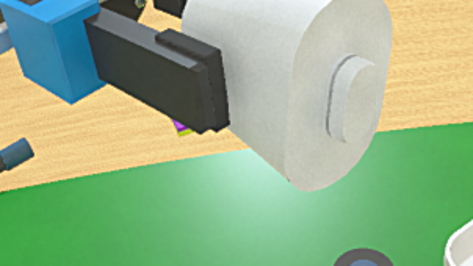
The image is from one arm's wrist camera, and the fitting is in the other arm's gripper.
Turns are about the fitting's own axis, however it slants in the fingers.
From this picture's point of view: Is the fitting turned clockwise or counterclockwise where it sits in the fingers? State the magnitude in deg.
Clockwise, 11.1 degrees
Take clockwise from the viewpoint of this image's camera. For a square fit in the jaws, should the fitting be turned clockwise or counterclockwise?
Counterclockwise
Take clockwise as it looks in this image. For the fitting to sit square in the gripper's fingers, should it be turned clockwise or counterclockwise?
Counterclockwise
